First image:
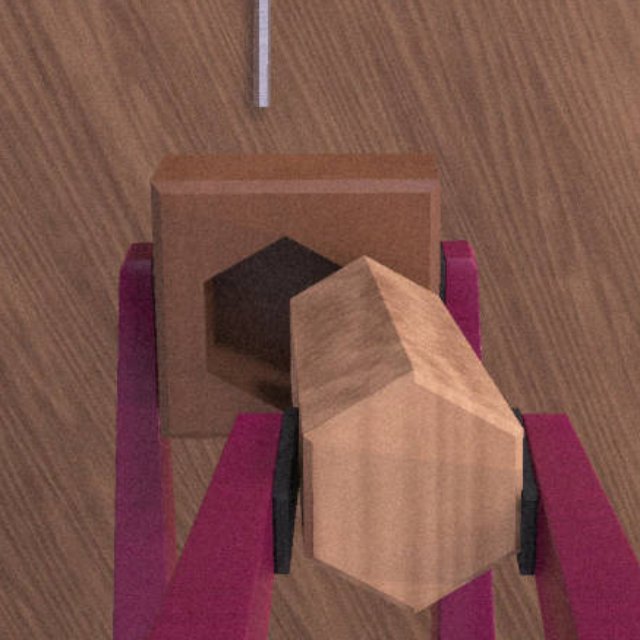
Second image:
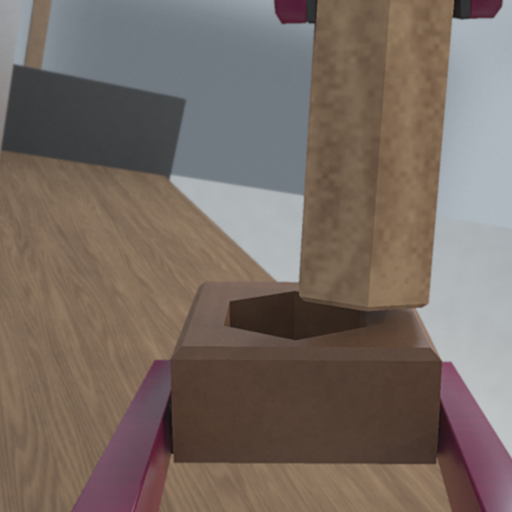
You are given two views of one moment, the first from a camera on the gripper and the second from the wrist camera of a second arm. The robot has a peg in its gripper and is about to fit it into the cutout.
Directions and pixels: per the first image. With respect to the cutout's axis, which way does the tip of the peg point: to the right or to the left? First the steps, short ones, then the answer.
Tip at (364, 338)
50 mm back along its center line: (404, 464)
If it were straight, that would be at (376, 525)
The difference has a component of 26.8 px to the right
At about 10.86 px/mm, that's 26.8 / 10.86 = 2.5 mm
Its tail end leans asin(2.5 / 50) = 3° that way, so its tip points to the left
Answer: Left
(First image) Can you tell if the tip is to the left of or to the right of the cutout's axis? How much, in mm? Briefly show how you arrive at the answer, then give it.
Tip at (364, 338), cutout at (286, 326)
Gap along the axis ≈ 2.7 mm
Pushed straight in, it lands at (363, 331)
Its miss has a component of 77.1 px to the right
Scale that way ≈ 7.71 px/mm
Offset = 77.1 / 7.71 = 10.0 mm
Answer: 10.0 mm right
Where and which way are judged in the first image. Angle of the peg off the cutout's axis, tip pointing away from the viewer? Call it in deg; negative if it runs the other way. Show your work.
If it were straight, the peg would be seen about 20° from end-on
It's seen about 14° from end-on
Its tail end leans 20 - 14 = 6° toward the viewer, so its tip points away from the viewer
Answer: 6
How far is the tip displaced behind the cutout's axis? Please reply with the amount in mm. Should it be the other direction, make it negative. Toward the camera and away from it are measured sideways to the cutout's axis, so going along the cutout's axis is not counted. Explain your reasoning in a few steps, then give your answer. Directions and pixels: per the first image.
The first image: tip at (364, 338), cutout at (286, 326)
The second image: tip at (360, 298), cutout at (295, 313)
Let g be the gap along the axis, d the offset away from the first image's camera, and s the offset to the right in the first image
s ≈ 10.0 mm
In the first image it looks 0.6 mm out along the axis: 0.34 g + 0.94 d - 0.08 s = 0.6
In the second image it looks 2.4 mm out along the axis: 0.95 g - 0.31 d = 2.4
Solving: g = 2.7 mm, d = 0.5 mm
Answer: 0.5
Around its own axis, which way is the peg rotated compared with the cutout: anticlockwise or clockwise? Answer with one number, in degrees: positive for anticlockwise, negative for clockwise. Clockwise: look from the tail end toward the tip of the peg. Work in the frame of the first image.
0
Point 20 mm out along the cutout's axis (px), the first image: (281, 385)
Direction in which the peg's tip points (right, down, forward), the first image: [-0.08, -0.13, 0.99]
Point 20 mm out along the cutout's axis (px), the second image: (296, 185)
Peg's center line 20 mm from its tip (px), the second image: (369, 166)
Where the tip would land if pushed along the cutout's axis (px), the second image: (360, 315)
